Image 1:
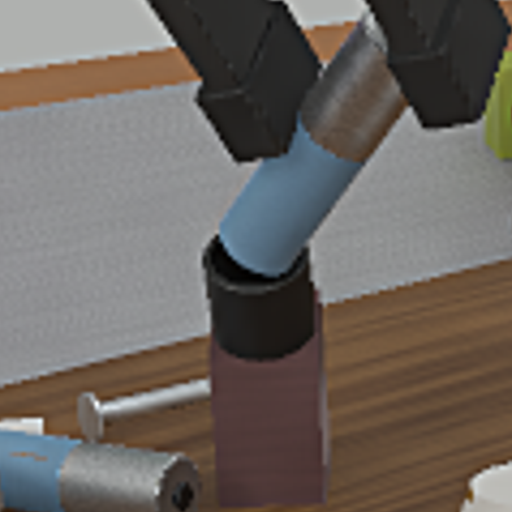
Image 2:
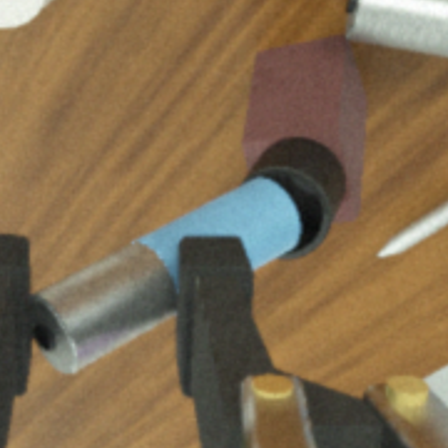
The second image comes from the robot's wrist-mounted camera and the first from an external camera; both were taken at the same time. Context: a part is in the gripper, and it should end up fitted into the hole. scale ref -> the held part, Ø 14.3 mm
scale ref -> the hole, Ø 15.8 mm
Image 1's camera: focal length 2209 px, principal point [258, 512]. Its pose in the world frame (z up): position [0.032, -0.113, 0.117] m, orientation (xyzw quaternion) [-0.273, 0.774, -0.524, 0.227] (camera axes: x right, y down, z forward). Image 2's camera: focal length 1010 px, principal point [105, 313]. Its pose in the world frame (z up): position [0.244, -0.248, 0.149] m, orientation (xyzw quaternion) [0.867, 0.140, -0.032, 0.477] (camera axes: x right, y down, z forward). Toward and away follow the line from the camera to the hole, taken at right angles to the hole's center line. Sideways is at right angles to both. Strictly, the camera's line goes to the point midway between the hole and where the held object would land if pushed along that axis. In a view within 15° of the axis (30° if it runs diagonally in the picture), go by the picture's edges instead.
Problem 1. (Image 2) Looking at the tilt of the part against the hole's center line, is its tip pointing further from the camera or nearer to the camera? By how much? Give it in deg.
Nearer, 22 degrees
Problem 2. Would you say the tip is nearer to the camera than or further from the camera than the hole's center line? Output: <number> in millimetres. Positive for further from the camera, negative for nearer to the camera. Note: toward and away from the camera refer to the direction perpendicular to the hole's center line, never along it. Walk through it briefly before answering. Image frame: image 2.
Image 2: tip at [272, 214], hole at [280, 215]
Image 1: tip at [254, 244], hole at [255, 254]
Let g be the gap along the axis, d the offset away from image 2's camera, and s the offset to the right in image 2
s ≈ -1.4 mm
In image 2 it looks 0.5 mm out along the axis: 0.44 g + 0.9 d + 0.01 s = 0.5
In image 1 it looks 1.7 mm out along the axis: 0.76 g + 0.45 d + 0.47 s = 1.7
Solving: g = 3.9 mm, d = -1.3 mm
Answer: -1.3
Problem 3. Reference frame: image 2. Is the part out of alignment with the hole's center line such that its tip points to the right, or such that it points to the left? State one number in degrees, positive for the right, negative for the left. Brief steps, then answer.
Tip at [272, 214]
50 mm back along its center line: [48, 335]
If it were straight, that would be at [194, 350]
The difference has a component of 141.7 px to the left
At about 6.62 px/mm, that's 141.7 / 6.62 = 21.4 mm
Its back end leans asin(21.4 / 50) = 25° that way, so its tip points to the right
Answer: 25
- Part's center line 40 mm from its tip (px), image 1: [371, 80]
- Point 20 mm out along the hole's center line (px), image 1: [244, 163]
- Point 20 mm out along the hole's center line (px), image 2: [254, 260]
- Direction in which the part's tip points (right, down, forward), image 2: [0.79, -0.43, 0.44]
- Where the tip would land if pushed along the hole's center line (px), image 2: [276, 206]
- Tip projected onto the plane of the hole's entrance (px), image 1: [256, 261]
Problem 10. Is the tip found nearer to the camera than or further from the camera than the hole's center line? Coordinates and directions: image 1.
Nearer
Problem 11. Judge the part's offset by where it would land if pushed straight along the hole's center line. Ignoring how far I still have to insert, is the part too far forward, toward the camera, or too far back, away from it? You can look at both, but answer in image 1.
It's too far forward.
